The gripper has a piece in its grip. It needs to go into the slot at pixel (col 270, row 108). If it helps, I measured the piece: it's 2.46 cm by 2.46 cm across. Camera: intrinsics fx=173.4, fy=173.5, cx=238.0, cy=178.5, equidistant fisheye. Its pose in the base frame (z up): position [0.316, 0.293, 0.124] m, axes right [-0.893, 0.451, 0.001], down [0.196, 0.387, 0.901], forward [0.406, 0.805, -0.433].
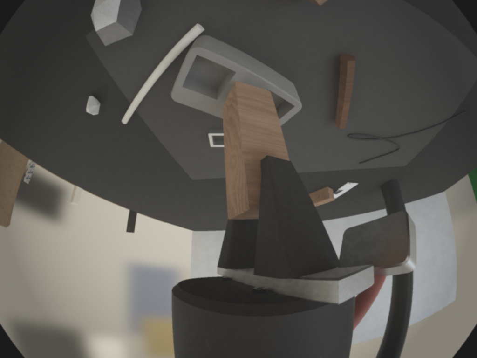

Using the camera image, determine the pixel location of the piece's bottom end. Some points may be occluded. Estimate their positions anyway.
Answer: [245, 98]
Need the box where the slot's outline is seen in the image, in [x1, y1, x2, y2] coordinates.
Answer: [245, 89, 295, 125]
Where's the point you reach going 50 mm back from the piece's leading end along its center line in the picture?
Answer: [255, 163]
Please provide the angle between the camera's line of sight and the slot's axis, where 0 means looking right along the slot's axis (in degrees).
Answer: 42 degrees
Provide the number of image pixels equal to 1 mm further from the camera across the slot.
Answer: 1.0
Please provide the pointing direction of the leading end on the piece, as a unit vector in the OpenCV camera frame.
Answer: [-0.08, -0.92, 0.38]
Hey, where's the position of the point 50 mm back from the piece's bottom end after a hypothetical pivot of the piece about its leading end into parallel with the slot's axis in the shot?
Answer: [248, 161]
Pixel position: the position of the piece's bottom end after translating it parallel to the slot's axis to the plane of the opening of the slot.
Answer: [245, 96]
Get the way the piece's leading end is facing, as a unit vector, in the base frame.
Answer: [0.04, -0.09, -1.00]
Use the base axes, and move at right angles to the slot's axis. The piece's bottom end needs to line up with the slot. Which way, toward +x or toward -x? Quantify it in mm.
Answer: -x, 11.7 mm
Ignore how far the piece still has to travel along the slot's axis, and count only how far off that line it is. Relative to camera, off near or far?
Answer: Near
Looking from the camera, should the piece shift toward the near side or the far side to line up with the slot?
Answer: Far side
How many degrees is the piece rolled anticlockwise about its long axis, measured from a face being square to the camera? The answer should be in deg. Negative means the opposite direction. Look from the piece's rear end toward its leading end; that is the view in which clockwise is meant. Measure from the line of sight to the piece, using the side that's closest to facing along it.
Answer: -30
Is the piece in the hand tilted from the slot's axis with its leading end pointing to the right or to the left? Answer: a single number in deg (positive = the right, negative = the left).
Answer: -4
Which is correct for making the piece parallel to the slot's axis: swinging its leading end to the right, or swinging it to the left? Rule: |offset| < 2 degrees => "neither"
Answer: Right
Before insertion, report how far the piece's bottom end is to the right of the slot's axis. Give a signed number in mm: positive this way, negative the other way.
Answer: -16.5
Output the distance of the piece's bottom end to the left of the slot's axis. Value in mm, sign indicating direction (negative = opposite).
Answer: 16.5
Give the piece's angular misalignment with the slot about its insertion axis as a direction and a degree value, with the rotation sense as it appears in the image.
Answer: anticlockwise 10 deg
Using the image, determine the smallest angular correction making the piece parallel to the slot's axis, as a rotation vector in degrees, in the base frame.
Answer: [5, 2, 0]
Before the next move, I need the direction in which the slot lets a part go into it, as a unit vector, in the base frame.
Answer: [0.00, 0.00, -1.00]
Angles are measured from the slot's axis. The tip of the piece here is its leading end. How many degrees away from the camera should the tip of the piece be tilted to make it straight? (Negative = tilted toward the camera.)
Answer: 4°
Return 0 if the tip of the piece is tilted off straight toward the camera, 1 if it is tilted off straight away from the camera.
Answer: 0
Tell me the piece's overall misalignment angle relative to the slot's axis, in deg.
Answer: 6 degrees
